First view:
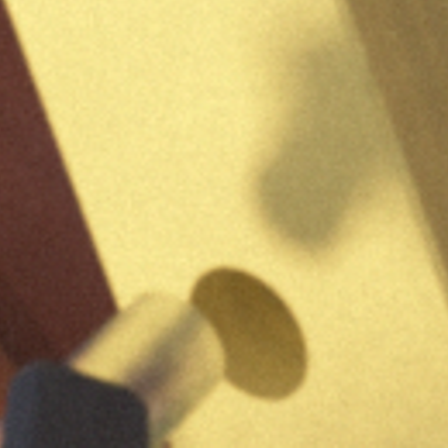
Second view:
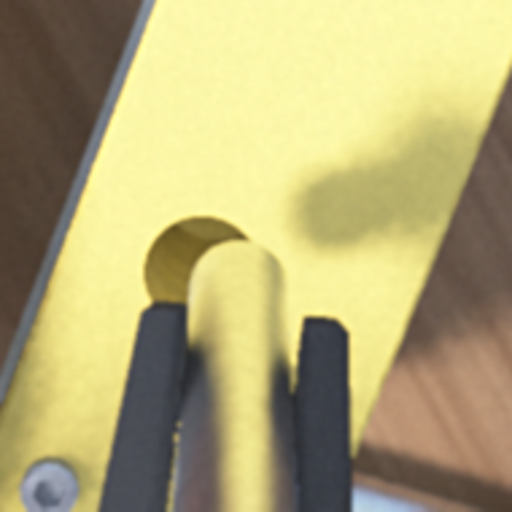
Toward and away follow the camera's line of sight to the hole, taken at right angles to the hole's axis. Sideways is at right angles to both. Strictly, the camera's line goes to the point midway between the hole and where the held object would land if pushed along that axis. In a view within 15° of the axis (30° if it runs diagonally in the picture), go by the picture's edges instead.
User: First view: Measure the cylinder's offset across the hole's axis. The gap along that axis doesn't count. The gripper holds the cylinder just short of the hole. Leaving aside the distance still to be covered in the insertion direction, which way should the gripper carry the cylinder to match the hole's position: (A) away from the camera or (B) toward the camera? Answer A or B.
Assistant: A
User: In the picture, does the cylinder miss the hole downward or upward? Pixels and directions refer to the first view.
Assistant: It misses upward in the picture.
